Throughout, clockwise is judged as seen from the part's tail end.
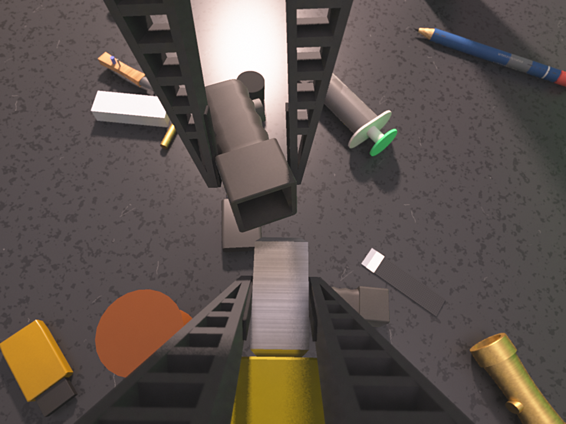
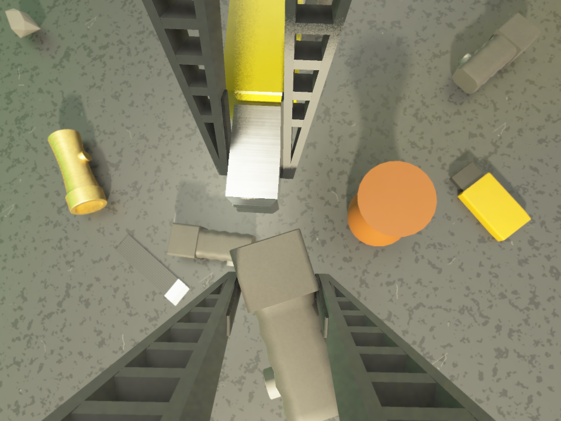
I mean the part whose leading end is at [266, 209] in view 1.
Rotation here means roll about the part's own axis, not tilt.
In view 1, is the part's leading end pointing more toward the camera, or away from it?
toward

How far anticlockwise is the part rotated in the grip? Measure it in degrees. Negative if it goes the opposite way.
-1
